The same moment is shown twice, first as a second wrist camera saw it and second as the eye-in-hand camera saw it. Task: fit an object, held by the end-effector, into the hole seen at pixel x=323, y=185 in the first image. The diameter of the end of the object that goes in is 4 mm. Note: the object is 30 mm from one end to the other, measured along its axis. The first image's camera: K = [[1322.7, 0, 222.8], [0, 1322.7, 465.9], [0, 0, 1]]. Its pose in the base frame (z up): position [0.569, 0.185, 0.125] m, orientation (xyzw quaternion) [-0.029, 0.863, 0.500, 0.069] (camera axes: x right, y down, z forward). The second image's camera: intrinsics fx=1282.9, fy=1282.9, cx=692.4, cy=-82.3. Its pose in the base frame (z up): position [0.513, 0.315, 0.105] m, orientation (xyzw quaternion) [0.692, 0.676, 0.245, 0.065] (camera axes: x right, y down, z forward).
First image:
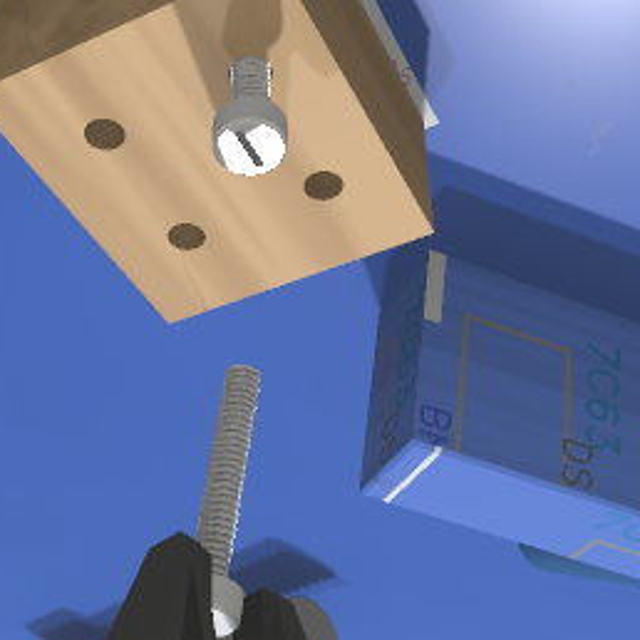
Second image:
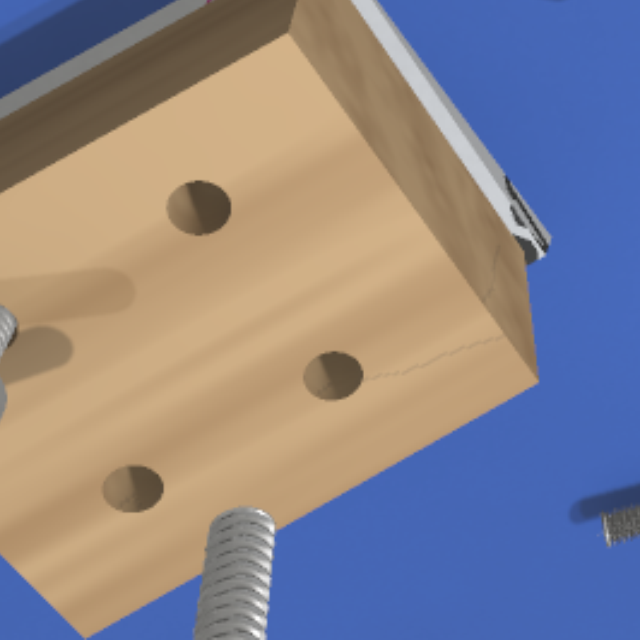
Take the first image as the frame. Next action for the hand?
Swing the object's tail end 8 degrees right, pivoting on its tip. Shift the object 9.2 mm right and 5.1 mm to the near side. Then push it straight in.
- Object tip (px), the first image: (243, 374)
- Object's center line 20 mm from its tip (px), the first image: (215, 532)
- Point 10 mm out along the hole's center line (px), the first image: (325, 250)
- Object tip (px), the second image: (242, 527)
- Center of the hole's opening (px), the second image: (199, 208)
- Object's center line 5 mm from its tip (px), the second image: (233, 600)
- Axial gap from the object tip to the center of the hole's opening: 23.3 mm
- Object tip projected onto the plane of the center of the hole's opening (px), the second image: (285, 303)
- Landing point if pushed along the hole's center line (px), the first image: (245, 219)
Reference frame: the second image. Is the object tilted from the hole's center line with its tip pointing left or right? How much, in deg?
Left, 4 degrees
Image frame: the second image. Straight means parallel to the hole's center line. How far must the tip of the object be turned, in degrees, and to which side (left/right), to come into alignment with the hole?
4 degrees, right
